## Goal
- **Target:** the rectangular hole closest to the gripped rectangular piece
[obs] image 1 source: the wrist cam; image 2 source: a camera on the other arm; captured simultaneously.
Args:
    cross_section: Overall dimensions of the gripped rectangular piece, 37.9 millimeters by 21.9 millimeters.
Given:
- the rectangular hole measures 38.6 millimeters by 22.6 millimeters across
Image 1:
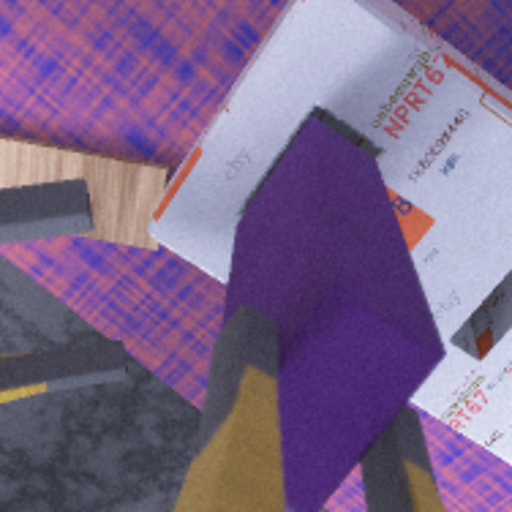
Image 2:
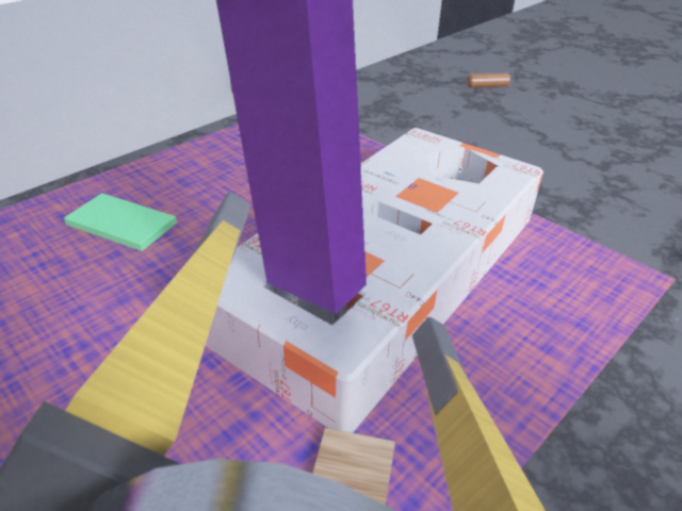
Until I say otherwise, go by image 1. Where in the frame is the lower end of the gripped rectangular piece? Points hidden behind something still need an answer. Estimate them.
(305, 191)
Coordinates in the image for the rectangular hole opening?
(309, 182)
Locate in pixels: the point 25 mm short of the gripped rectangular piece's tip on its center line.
(307, 217)
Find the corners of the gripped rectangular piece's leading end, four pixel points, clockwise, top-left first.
(312, 120), (370, 160), (298, 259), (242, 222)
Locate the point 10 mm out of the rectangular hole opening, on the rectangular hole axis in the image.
(308, 195)
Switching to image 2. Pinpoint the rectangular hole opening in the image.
(312, 289)
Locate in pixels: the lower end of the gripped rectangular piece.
(316, 286)
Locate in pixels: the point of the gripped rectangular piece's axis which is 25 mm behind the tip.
(310, 237)
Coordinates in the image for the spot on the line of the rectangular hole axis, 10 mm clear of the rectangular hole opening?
(312, 272)
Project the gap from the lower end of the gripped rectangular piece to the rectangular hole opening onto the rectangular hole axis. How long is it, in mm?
3 mm
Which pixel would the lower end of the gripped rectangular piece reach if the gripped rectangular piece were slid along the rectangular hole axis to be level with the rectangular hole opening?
(316, 291)
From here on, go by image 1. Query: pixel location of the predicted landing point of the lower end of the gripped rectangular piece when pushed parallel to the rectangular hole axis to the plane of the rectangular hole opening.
(306, 188)
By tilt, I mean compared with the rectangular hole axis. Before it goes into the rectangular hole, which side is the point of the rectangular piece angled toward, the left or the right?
It's angled toward the left.
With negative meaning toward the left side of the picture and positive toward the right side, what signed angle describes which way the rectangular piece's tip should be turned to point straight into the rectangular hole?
+3°
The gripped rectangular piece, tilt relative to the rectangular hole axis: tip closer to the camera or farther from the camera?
farther
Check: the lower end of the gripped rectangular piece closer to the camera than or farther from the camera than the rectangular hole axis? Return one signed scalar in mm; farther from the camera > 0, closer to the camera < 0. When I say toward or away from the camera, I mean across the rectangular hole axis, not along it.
2
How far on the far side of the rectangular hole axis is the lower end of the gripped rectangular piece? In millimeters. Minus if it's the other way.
2
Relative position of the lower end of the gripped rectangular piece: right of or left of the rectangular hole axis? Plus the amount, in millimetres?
1 mm left
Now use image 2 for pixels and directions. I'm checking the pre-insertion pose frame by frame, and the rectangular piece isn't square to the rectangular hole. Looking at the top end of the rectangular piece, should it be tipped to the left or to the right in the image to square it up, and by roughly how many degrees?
To the right, about 5°
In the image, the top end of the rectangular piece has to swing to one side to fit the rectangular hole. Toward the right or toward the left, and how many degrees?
Toward the right, 5°
